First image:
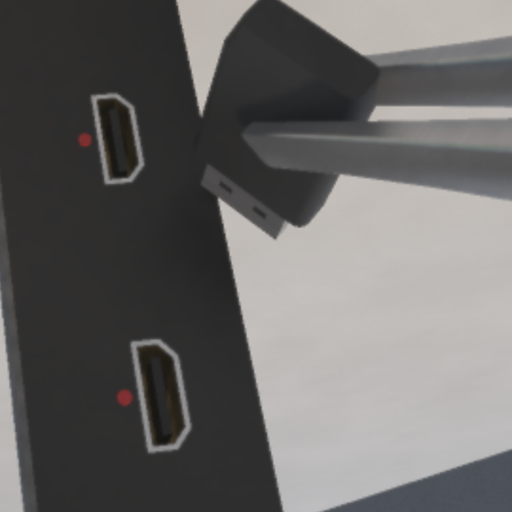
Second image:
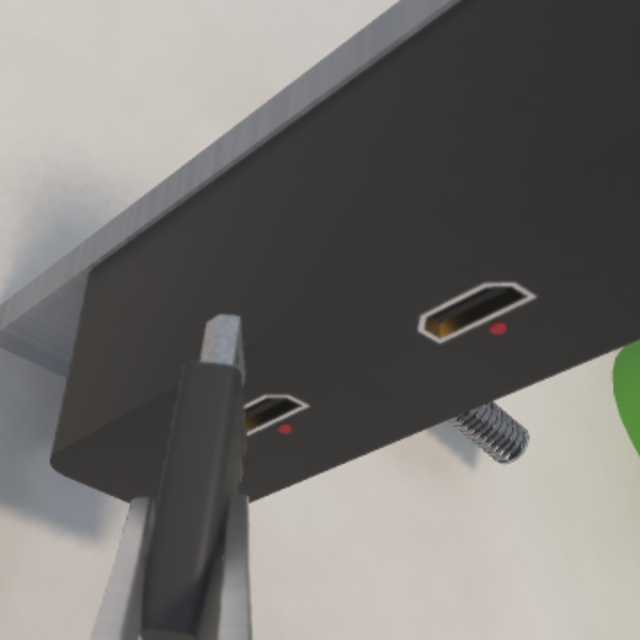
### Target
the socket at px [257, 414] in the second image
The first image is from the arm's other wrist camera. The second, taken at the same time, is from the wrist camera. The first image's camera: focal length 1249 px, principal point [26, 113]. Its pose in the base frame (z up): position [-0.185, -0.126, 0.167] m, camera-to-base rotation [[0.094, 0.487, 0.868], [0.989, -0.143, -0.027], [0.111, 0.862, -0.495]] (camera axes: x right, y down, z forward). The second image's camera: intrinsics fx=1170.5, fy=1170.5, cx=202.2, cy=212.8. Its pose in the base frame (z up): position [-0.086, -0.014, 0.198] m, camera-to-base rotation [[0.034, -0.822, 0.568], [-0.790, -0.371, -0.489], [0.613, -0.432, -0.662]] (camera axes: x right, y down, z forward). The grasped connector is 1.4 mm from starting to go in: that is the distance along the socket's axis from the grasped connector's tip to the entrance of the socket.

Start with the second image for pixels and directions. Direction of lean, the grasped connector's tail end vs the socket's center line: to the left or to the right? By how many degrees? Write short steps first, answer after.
Tip at [226, 342]
30 mm back along its center line: [191, 555]
If it were straight, that would be at [201, 557]
The difference has a component of 10.3 px to the left
At about 8.43 px/mm, that's 10.3 / 8.43 = 1.2 mm
Its tail end leans asin(1.2 / 30) = 2° that way, so its tip points to the right
So: 2° left
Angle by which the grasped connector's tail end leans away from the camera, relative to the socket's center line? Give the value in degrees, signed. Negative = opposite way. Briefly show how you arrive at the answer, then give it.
If it were straight, the grasped connector would be seen about 58° from end-on
It's seen about 58° from end-on
Its tail end leans 58 - 58 = 0°
So: 0
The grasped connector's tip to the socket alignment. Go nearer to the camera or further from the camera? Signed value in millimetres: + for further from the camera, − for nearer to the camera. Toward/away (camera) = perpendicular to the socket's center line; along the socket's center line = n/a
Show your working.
The second image: tip at [226, 342], socket at [257, 414]
The first image: tip at [246, 203], socket at [118, 137]
Let g be the gap along the axis, d the offset away from the second image's camera, and s the offset to the right in the second image
s ≈ -5.5 mm
In the second image it looks -9.1 mm out along the axis: 0.88 g + 0.47 d + 0.01 s = -9.1
In the first image it looks 20.4 mm across the axis (right is positive): -0.79 d - 0.62 s = 20.4
Solving: g = 1.2 mm, d = -21.5 mm
So: 21.5
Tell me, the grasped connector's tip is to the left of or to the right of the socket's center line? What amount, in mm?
5.5 mm left
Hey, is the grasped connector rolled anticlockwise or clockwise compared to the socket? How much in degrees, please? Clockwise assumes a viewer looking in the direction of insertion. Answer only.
42° anticlockwise
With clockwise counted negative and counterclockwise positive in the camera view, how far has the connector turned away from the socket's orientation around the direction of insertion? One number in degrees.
+42°
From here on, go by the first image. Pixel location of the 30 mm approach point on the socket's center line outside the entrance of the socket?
[132, 31]
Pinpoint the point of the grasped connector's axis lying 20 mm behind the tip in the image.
[273, 136]
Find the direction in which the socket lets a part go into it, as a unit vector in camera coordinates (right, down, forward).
[0.00, 0.50, 0.87]
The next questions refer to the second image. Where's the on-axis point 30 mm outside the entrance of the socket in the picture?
[239, 614]
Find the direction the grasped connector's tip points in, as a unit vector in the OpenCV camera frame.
[0.15, -0.77, 0.61]
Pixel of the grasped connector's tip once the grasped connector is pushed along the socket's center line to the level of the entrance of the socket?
[227, 333]
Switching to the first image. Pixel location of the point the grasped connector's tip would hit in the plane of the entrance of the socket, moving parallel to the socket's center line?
[244, 207]
